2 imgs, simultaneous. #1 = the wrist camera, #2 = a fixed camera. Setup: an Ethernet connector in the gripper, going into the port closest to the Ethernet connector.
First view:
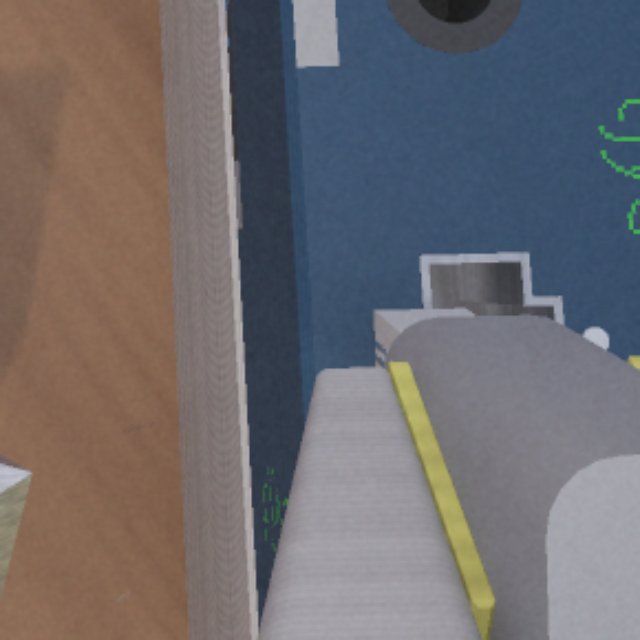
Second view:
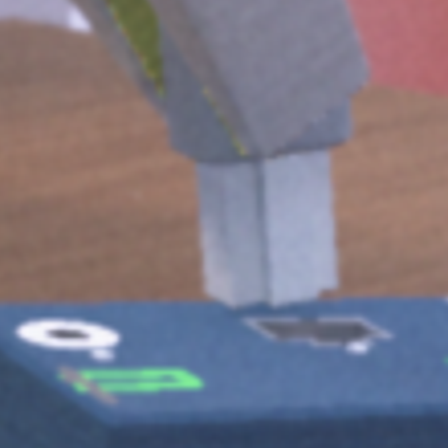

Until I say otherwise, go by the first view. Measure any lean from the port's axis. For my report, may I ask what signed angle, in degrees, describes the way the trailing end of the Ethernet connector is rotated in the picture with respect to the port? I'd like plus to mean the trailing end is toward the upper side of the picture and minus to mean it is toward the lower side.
-10°
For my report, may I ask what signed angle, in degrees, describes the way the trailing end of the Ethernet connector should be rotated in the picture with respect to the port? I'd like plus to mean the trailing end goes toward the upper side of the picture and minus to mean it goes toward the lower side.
+10°
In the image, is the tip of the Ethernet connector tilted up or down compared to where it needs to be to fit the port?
up
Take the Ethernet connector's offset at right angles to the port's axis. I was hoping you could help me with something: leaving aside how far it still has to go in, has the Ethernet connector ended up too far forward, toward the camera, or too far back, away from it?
forward
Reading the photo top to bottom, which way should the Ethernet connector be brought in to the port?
Toward the top
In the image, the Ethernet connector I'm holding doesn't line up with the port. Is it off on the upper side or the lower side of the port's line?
lower
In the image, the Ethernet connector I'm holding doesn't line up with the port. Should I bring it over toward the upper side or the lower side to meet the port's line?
upper
